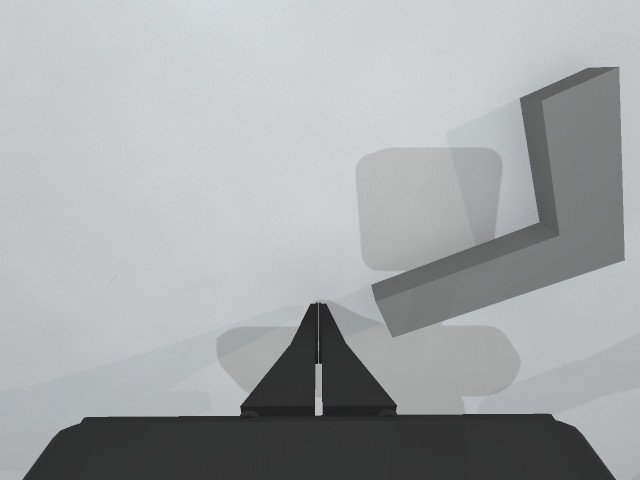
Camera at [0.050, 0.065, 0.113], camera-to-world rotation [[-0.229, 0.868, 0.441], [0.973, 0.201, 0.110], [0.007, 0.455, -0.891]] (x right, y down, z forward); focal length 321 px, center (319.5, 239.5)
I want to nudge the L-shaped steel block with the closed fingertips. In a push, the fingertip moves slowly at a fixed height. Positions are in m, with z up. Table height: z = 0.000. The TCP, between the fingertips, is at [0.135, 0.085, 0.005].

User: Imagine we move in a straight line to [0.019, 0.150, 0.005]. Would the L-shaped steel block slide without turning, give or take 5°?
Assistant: No.
